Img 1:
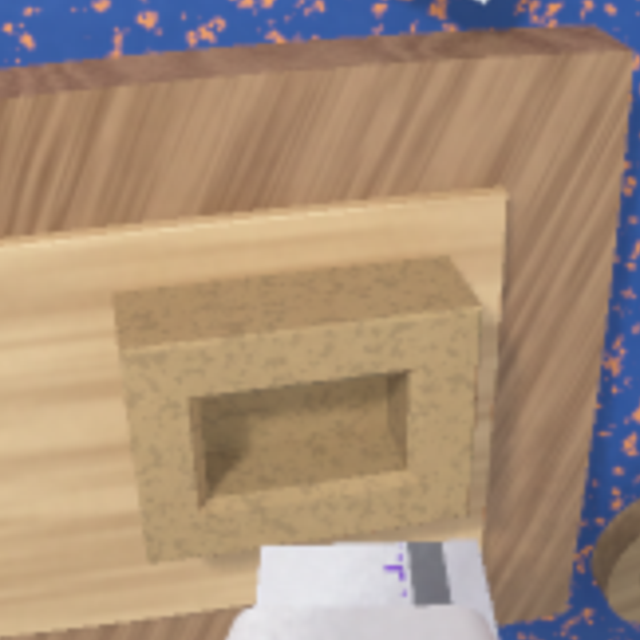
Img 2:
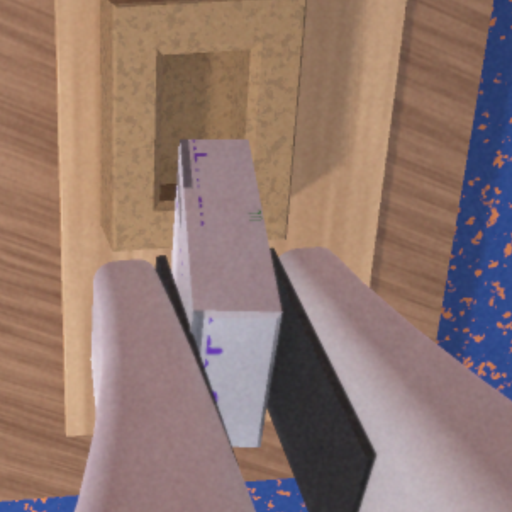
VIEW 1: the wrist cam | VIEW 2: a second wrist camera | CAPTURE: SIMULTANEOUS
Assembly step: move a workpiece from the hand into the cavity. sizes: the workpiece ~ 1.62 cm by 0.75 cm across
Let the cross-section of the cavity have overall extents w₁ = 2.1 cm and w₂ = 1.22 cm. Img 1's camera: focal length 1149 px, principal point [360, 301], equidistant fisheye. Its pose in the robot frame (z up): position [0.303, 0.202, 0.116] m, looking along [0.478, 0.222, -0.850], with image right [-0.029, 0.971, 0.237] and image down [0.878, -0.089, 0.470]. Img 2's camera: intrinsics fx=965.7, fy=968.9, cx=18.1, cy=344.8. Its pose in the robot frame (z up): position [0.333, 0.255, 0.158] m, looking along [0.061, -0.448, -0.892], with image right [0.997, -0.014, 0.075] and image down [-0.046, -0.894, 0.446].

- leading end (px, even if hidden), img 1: [370, 581]
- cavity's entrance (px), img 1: [309, 443]
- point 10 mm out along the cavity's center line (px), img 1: [331, 504]
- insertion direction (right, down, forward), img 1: [-0.24, -0.47, 0.85]
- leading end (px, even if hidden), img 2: [208, 201]
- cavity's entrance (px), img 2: [205, 130]
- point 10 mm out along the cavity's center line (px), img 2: [224, 148]
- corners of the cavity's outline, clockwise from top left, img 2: [164, 56], [253, 51], [243, 198], [161, 203]
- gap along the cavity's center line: 28.1 mm
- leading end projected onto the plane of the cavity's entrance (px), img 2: [158, 138]
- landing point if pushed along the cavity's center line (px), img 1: [299, 388]
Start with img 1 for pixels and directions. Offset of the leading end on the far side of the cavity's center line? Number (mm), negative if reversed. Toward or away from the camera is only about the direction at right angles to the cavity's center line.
-6.7
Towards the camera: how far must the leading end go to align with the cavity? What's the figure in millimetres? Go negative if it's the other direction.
-6.7
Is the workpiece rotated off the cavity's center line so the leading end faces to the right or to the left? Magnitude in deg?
9° right
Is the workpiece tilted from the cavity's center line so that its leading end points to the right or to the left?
right
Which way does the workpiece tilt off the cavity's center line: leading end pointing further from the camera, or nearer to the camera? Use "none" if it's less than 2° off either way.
further
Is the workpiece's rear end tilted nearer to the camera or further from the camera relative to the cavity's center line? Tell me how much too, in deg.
13° nearer
